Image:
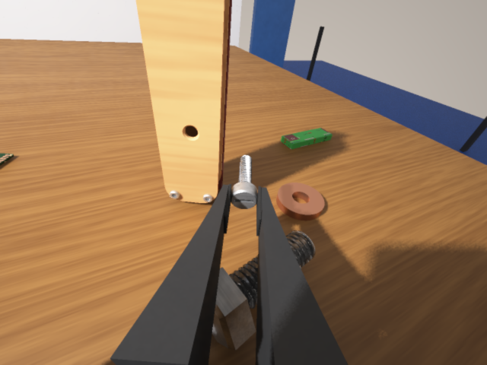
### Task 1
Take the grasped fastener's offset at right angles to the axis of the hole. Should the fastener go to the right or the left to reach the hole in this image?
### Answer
The left
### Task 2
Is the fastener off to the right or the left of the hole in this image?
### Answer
The right
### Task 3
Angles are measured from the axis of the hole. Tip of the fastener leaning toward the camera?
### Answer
Yes
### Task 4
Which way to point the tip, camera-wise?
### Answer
Away from the camera.
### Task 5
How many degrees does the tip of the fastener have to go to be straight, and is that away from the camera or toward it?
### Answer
2°, away from the camera
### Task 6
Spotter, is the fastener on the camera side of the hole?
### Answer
No
